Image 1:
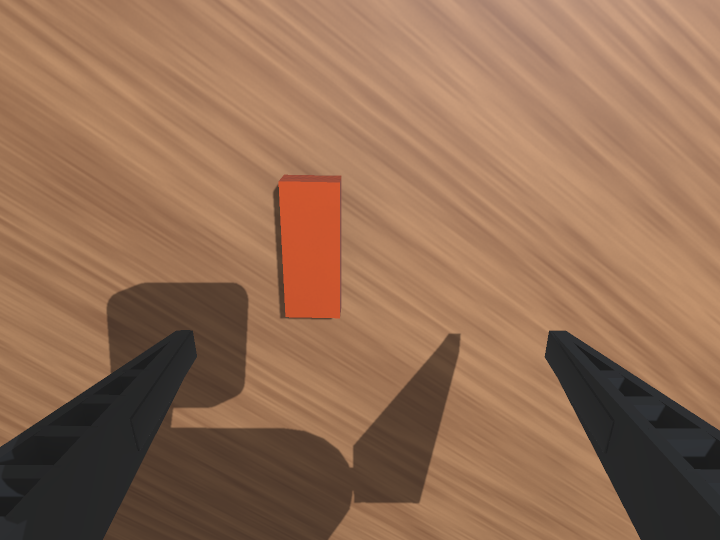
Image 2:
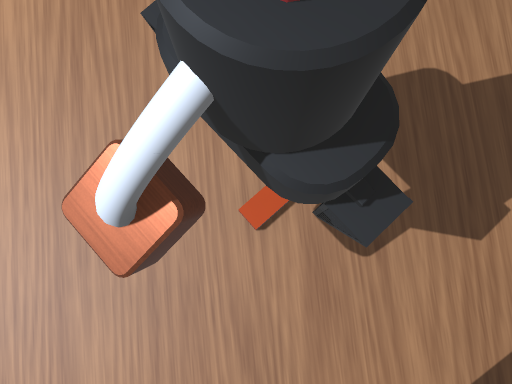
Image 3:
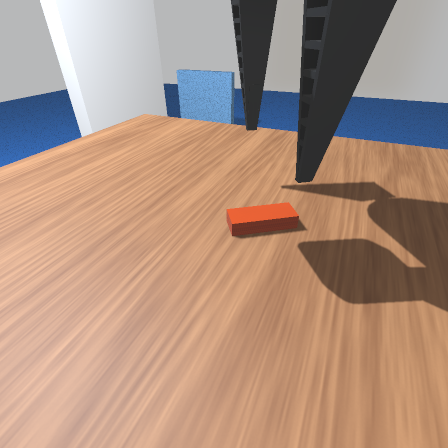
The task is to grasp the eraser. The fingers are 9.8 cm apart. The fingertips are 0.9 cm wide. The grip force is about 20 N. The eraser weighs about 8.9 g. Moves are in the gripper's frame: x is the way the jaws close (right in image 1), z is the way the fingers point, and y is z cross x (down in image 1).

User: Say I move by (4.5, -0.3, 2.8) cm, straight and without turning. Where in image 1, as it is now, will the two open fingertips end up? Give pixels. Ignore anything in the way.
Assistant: (358, 291) and (658, 291)

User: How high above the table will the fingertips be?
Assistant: 2.3 cm

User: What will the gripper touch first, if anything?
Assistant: Nothing
